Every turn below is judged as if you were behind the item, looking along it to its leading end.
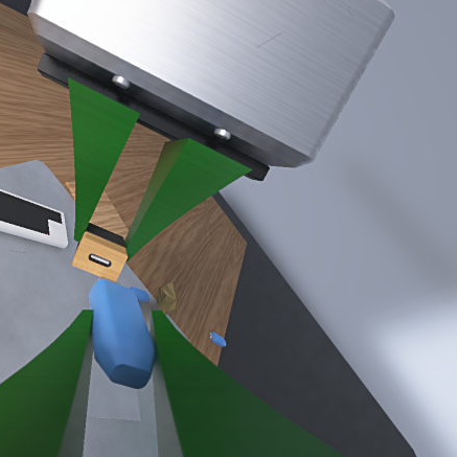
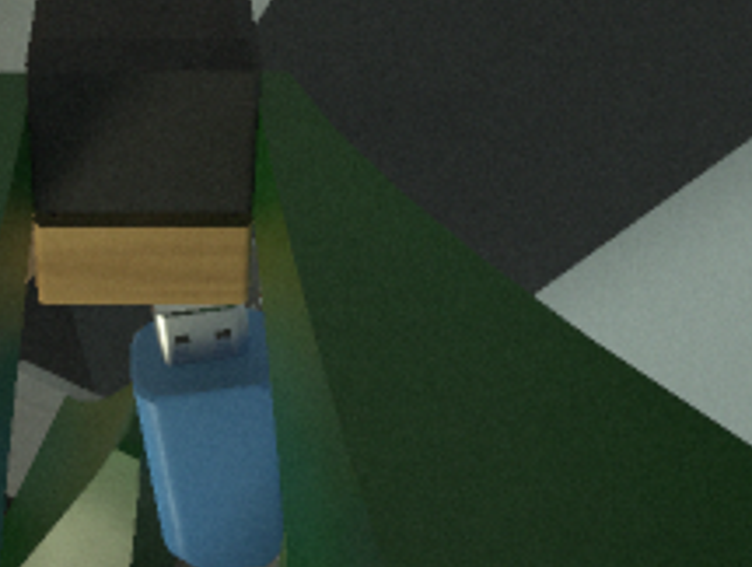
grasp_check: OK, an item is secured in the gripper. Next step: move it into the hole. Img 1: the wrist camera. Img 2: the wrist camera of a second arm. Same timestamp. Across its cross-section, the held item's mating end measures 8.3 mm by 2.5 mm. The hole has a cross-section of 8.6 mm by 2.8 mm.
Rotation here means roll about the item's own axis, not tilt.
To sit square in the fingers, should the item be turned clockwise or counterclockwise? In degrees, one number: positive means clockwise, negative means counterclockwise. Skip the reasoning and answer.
-27

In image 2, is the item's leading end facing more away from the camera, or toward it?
toward

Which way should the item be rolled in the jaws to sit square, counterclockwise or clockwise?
counterclockwise
